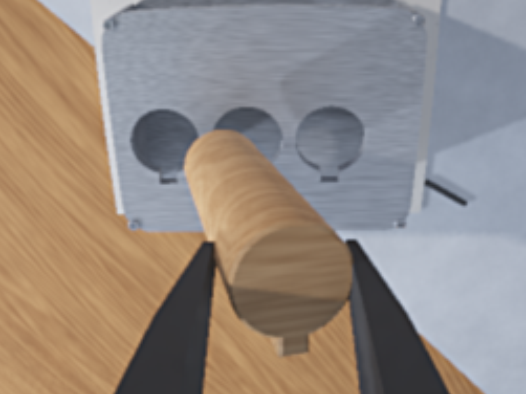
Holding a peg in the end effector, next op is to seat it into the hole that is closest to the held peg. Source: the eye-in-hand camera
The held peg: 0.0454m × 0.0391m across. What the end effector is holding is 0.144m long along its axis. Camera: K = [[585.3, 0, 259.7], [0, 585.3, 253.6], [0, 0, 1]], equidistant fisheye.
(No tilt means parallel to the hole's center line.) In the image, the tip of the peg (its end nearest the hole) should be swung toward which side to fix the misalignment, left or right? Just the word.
right
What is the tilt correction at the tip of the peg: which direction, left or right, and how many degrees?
Right, 11°
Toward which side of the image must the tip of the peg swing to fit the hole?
Right
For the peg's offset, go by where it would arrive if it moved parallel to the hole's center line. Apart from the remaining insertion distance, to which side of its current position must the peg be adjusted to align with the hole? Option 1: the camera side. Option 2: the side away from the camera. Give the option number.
1
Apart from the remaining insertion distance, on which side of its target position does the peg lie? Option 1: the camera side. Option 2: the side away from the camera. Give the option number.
2
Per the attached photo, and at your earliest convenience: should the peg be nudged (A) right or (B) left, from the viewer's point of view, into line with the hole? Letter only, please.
A
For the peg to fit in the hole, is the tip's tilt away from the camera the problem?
Yes
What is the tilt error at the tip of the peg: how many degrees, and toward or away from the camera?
12° away from the camera
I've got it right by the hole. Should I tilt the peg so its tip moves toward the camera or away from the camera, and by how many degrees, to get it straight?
Tip toward the camera, 12°
